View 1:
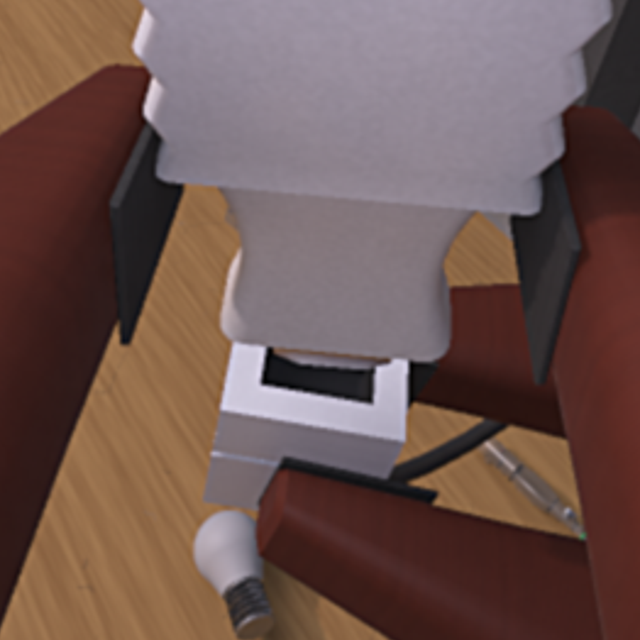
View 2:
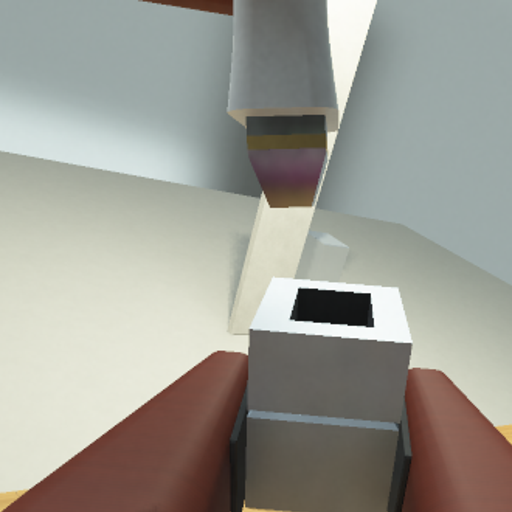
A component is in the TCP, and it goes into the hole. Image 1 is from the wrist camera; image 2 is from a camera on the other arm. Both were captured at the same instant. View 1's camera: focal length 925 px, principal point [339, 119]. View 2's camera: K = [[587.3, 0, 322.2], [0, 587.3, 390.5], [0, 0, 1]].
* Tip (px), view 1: [333, 347]
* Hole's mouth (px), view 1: [320, 359]
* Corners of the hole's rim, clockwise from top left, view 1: [270, 316], [377, 335], [373, 405], [259, 385]
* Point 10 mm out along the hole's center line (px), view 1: [334, 315]
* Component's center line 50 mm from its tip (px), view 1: [362, 29]
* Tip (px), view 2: [292, 207]
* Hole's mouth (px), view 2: [333, 305]
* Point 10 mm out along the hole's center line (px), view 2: [340, 229]
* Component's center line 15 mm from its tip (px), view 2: [288, 71]
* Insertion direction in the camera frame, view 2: [-0.08, 0.90, 0.43]
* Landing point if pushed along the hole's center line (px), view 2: [288, 301]
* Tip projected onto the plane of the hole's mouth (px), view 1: [315, 401]

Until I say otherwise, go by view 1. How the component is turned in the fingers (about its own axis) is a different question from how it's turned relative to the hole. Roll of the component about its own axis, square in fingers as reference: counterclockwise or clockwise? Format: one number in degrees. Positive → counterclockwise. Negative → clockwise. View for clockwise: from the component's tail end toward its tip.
0

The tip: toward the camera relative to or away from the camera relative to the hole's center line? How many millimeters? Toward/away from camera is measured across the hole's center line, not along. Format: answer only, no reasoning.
Toward, 6.0 mm

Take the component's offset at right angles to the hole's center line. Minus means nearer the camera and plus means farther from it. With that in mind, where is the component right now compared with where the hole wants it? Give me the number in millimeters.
-6.0 mm

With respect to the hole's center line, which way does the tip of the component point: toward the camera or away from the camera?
Away

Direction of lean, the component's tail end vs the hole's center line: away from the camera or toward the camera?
Toward

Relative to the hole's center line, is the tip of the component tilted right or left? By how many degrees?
Right, 6 degrees

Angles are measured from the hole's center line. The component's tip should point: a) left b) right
a
